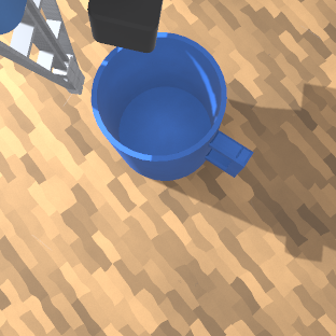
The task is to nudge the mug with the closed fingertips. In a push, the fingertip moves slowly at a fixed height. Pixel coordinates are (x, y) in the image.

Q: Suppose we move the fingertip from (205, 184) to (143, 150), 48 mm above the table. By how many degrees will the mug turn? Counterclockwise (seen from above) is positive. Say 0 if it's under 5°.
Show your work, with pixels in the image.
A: In the image, it goes mostly left.
The center of mass is at (169, 123). Projected to the push's height, it's at (168, 115).
The push's line passes below the center of mass.
Pushing left, below the center of mass, turns it clockwise.
Answer: -34
